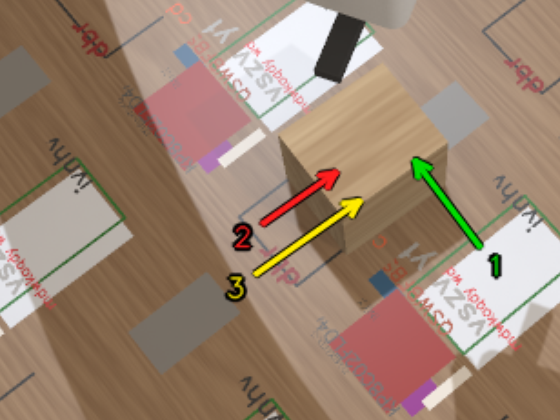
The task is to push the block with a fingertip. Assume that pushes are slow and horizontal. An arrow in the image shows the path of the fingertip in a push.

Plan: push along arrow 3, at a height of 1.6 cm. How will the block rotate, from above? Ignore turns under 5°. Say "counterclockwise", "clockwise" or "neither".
counterclockwise
